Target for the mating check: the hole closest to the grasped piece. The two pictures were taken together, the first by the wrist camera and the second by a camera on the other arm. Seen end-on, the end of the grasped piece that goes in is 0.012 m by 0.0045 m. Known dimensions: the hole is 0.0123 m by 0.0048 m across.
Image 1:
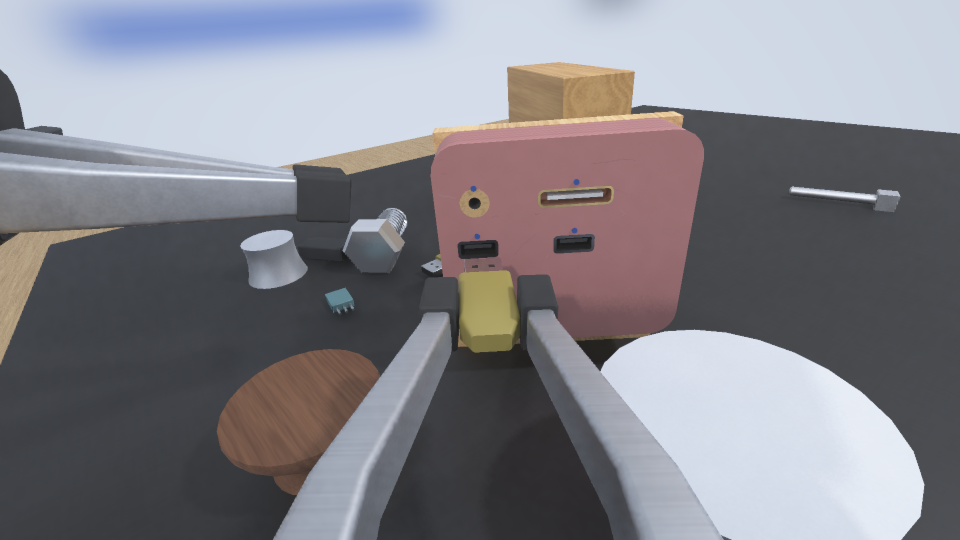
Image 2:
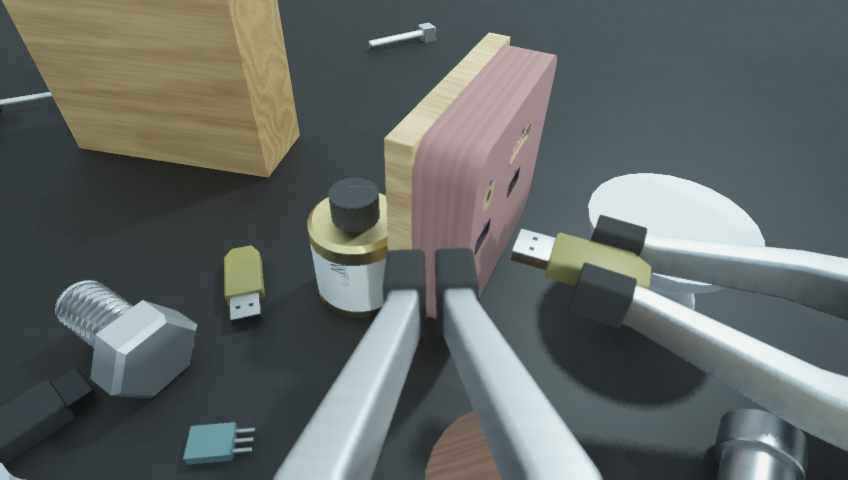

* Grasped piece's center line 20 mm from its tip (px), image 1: [486, 296]
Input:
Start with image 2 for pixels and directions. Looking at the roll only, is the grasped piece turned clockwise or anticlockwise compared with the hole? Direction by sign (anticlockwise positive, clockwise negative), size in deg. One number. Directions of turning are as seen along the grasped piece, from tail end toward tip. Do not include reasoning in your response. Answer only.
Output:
-2
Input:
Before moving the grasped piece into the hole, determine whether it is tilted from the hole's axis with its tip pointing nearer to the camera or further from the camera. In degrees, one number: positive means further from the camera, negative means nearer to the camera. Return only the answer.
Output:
-2
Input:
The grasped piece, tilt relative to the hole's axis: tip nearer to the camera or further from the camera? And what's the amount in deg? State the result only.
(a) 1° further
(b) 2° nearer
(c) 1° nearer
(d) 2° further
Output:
b
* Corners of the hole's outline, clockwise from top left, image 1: [460, 244], [495, 242], [495, 254], [461, 256]
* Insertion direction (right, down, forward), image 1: [0.00, -0.48, 0.88]
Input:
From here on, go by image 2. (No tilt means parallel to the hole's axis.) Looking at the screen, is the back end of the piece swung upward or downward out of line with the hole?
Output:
upward
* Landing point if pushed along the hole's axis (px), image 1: [482, 249]
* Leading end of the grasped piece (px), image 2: [515, 243]
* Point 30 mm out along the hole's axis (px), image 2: [571, 265]
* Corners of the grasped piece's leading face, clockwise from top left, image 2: [520, 228], [518, 238], [509, 260], [511, 250]
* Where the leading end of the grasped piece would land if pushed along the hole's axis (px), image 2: [484, 233]
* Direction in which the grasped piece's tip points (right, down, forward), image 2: [-0.92, -0.28, 0.26]
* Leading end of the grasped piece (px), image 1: [482, 264]
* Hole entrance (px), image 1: [478, 249]
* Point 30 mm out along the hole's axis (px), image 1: [477, 294]
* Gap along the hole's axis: 11.0 mm
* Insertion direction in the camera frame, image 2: [-0.90, -0.31, 0.30]
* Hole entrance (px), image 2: [482, 236]
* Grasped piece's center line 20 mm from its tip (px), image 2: [576, 261]
